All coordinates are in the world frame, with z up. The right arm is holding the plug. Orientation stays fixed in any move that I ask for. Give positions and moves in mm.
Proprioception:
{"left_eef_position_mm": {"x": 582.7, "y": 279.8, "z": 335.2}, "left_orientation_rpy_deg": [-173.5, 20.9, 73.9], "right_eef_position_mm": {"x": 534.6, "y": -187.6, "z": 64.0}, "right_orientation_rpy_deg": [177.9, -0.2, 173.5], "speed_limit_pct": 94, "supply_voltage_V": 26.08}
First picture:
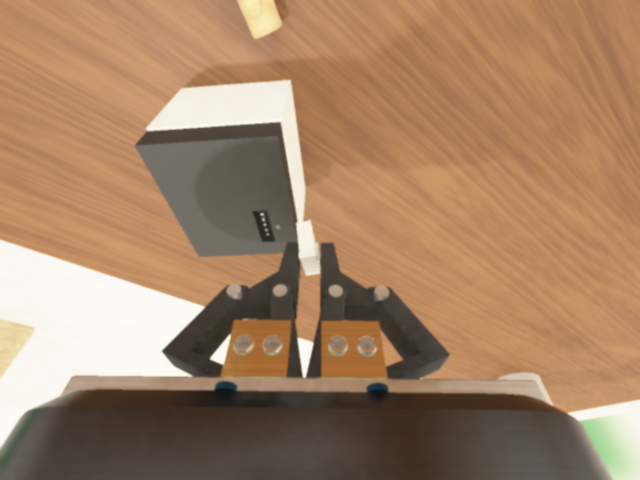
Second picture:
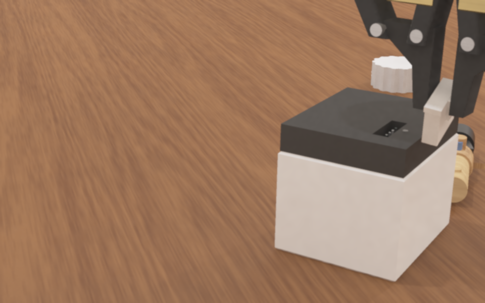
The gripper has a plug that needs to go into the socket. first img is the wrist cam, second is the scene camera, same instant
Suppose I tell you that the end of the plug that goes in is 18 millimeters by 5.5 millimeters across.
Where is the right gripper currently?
{"x": 534.6, "y": -187.6, "z": 64.0}
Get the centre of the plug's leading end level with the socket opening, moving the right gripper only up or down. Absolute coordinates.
{"x": 534.6, "y": -187.6, "z": 61.0}
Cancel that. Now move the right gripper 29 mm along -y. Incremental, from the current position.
{"x": 0.0, "y": -29.0, "z": 0.0}
